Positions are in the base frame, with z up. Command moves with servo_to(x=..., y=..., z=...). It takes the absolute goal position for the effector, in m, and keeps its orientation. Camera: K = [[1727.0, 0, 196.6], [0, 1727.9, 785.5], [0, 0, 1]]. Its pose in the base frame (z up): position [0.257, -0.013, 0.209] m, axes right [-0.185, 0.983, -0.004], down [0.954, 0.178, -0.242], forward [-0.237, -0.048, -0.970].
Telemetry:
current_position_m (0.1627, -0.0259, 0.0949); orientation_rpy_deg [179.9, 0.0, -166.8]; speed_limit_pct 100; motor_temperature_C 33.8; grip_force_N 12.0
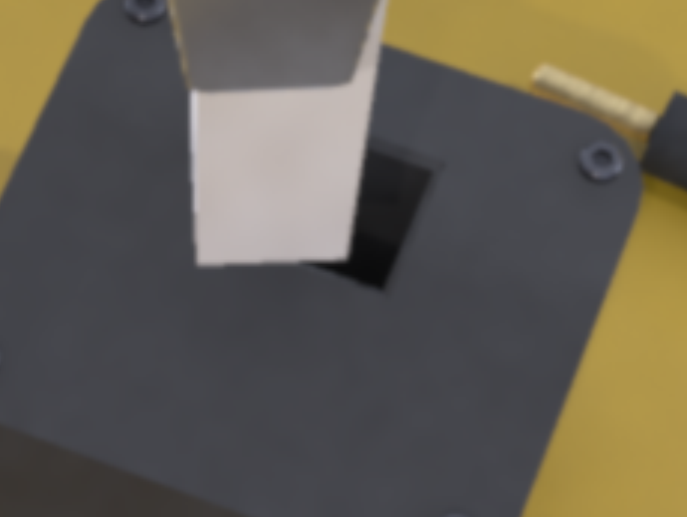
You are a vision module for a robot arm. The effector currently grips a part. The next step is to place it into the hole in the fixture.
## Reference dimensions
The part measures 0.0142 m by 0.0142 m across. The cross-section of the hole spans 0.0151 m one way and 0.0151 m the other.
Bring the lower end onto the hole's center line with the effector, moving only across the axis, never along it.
servo_to(x=0.1545, y=-0.0192, z=0.0949)
